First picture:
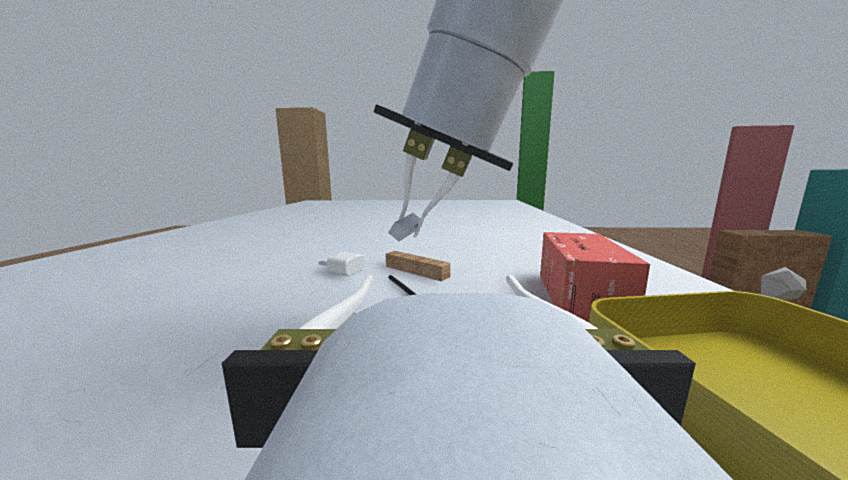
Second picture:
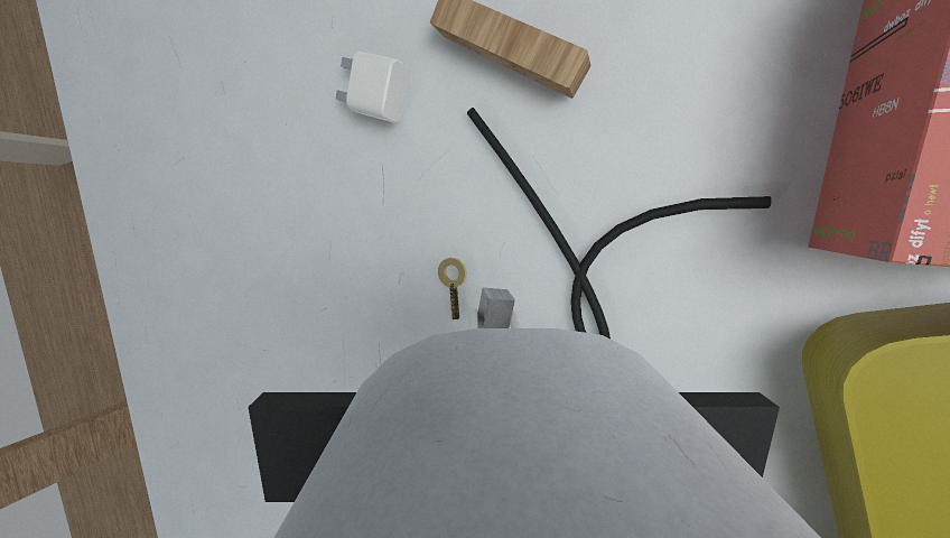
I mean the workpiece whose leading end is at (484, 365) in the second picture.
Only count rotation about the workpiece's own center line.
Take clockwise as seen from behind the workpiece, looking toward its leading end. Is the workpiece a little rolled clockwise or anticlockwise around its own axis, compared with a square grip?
anticlockwise
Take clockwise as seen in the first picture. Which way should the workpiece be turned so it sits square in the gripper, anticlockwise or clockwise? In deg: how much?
anticlockwise, 11 degrees
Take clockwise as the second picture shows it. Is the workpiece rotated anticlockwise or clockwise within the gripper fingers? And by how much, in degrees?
anticlockwise, 11 degrees
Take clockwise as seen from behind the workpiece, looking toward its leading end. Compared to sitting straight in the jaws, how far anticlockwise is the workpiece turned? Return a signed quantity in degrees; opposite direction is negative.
11
